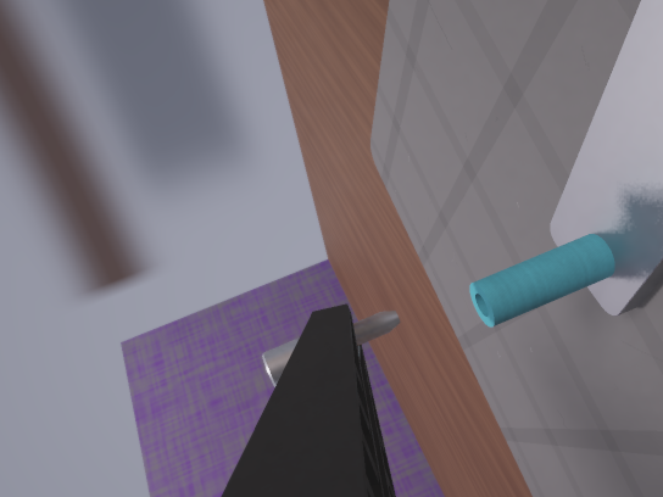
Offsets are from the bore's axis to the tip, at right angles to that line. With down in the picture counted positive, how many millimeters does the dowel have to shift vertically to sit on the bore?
4.8 mm
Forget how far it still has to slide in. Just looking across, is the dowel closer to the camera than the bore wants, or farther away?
farther away
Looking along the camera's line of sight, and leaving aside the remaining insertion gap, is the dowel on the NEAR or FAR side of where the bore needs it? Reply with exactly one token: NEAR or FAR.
FAR
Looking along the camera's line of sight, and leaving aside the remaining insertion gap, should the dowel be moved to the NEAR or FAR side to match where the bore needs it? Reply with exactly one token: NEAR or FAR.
NEAR
